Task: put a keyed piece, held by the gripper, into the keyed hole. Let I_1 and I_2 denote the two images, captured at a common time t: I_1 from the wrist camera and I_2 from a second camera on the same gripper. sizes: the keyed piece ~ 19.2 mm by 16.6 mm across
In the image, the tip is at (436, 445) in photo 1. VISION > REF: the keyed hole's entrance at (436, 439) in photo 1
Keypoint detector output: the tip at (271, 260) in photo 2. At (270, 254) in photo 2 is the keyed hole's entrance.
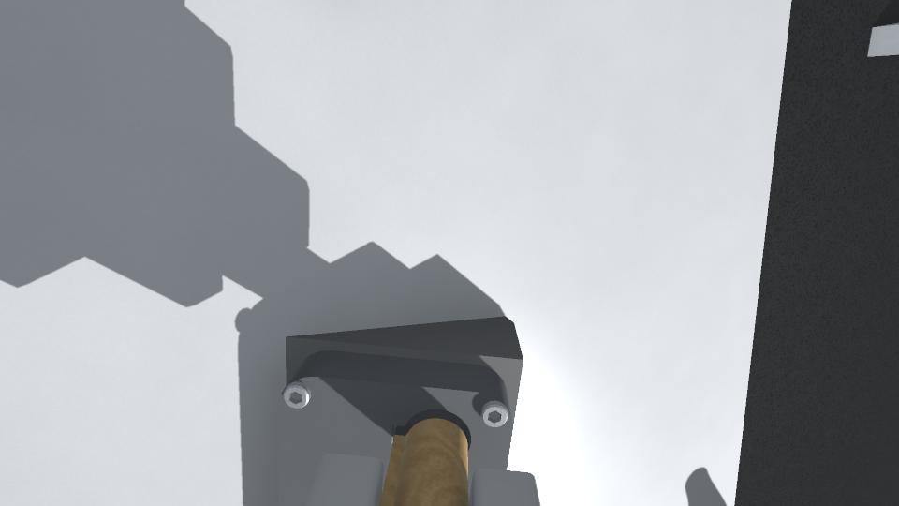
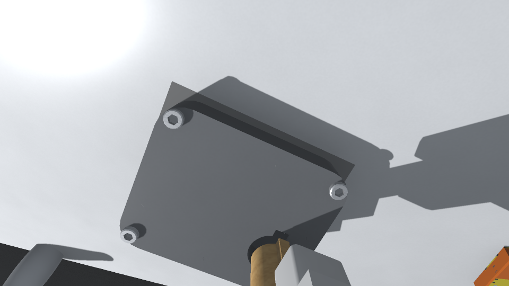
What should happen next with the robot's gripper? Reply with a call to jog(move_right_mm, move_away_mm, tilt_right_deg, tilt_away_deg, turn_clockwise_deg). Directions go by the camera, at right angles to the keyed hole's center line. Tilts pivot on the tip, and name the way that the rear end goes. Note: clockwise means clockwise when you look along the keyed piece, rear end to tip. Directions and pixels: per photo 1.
jog(0.0, 0.5, 0, 0, 0)
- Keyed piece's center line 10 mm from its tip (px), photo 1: (433, 473)
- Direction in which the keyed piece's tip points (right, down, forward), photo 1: [0.03, -0.27, 0.96]
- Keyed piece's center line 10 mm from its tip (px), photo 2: (273, 280)
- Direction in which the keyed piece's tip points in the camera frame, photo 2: [0.00, -0.31, 0.95]
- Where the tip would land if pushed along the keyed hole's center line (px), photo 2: (271, 254)
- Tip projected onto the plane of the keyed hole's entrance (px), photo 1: (436, 437)
